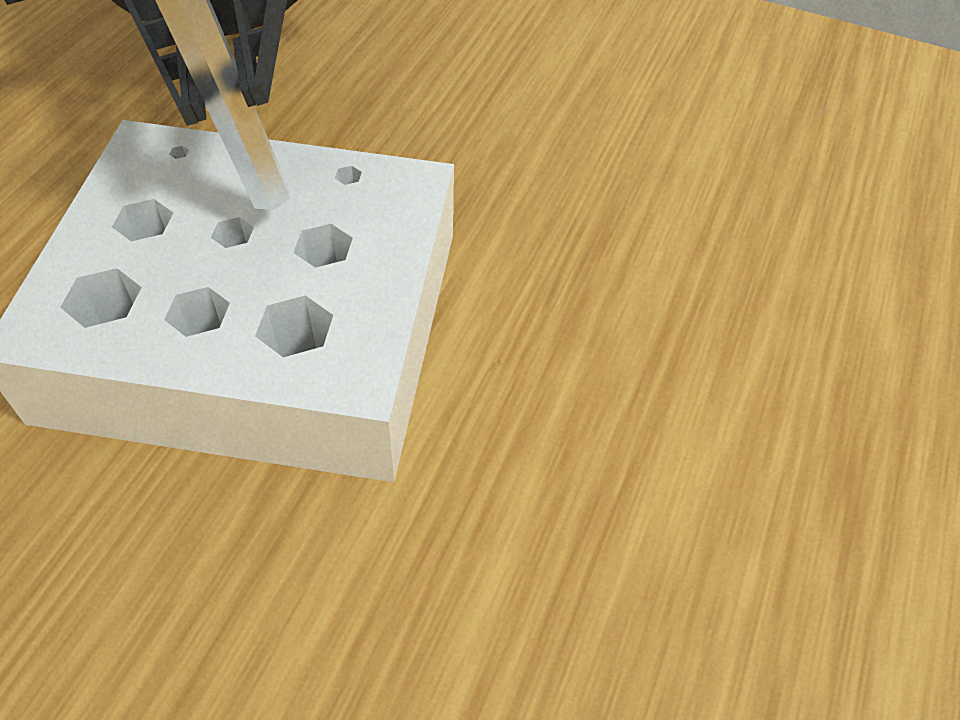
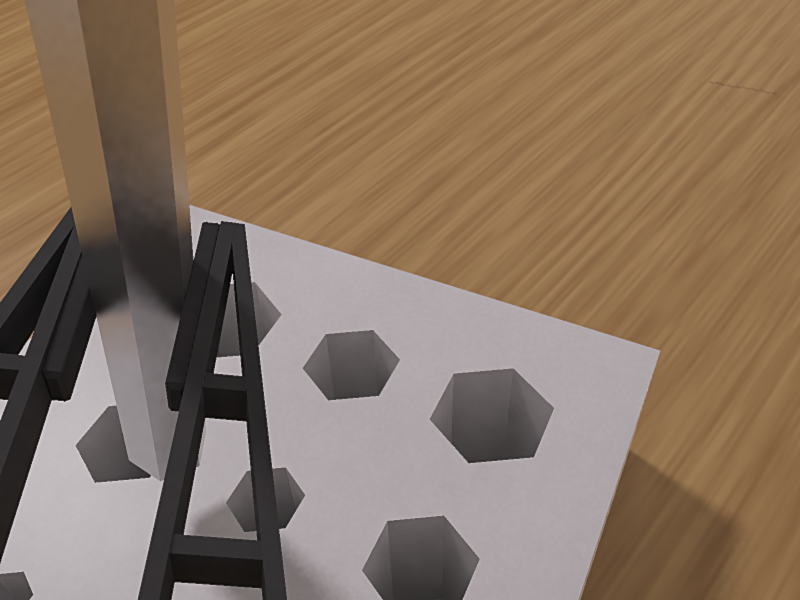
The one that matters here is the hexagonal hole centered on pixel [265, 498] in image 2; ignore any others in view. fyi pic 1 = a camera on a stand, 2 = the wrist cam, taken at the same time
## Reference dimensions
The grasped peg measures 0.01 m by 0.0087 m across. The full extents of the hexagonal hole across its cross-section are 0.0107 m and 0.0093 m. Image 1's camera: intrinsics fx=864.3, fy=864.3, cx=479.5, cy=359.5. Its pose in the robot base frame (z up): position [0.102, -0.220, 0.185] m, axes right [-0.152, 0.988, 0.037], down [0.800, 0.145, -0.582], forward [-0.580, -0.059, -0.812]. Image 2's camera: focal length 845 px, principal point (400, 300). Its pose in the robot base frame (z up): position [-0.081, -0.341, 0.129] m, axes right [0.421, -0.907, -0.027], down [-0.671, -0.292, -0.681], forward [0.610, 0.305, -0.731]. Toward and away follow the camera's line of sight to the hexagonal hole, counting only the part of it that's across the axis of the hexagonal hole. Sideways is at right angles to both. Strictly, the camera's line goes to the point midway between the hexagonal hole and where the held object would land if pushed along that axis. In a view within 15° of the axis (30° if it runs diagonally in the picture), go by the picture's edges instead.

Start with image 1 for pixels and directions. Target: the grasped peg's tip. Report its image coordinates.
(271, 196)
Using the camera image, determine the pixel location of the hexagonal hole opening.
(232, 232)
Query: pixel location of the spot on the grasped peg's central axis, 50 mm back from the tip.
(184, 2)
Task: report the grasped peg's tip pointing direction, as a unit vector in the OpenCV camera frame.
[0.14, 0.60, 0.79]
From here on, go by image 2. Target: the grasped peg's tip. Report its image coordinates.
(168, 445)
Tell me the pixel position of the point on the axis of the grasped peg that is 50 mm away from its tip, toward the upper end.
(124, 146)
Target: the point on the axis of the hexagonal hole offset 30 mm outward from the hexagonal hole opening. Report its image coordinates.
(226, 358)
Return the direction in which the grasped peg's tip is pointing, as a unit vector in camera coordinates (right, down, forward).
[-0.14, 0.62, 0.77]
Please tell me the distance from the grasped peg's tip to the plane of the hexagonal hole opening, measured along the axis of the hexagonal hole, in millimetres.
11 mm
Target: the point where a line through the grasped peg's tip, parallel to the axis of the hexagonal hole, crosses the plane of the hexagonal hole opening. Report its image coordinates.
(186, 489)
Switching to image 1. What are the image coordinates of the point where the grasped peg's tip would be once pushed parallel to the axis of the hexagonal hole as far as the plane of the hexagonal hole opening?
(278, 228)
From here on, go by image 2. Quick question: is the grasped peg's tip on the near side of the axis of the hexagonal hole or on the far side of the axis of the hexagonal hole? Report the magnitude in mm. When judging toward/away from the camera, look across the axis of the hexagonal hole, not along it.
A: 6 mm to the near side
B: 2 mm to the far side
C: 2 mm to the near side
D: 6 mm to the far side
D
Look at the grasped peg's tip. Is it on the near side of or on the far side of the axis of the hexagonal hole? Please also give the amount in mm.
Far side, 6 mm
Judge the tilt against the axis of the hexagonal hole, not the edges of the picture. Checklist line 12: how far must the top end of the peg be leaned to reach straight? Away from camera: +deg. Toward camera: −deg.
8°
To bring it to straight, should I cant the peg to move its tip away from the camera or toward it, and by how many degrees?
Tip toward the camera, 8°
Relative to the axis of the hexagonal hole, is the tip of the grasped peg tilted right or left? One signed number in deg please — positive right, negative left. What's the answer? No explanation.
-7
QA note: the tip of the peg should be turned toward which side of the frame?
Right
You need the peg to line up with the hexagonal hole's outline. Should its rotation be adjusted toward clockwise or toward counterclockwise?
It should be adjusted toward clockwise.
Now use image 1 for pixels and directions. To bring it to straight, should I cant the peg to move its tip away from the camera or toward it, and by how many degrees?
Tip away from the camera, 5°
